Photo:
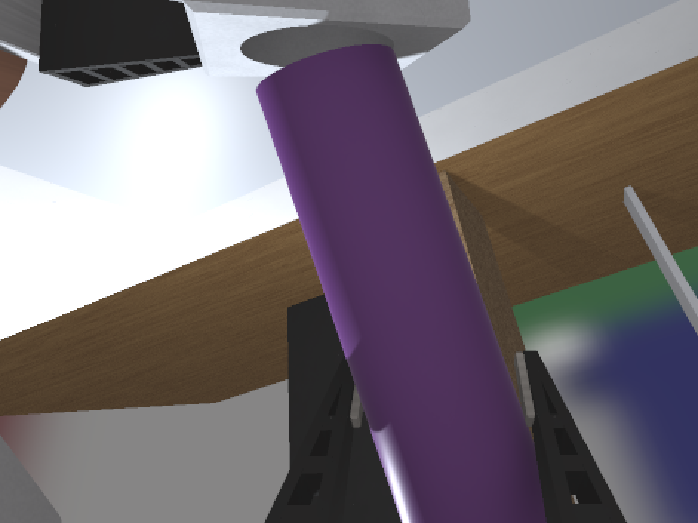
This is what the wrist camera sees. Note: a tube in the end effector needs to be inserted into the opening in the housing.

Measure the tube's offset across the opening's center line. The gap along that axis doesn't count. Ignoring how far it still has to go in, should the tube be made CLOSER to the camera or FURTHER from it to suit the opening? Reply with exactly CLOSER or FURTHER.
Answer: CLOSER
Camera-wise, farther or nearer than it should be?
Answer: Farther
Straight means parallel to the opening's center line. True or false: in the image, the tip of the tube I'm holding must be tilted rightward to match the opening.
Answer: True
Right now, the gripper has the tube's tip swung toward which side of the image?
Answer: Left
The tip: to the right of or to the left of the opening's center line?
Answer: Right
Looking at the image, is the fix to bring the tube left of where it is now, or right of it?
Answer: The fix is to bring it left.
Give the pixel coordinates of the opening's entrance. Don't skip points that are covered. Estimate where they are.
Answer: x=320, y=50
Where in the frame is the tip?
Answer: x=328, y=74
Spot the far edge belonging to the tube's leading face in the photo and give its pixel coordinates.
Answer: x=330, y=90
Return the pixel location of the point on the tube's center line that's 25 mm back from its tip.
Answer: x=358, y=159
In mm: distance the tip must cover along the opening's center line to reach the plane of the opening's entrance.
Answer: 5.5 mm
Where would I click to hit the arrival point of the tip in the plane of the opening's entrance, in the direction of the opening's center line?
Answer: x=326, y=54
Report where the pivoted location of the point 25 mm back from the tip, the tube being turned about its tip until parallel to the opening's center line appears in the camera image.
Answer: x=336, y=164
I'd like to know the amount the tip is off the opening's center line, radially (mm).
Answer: 4.6
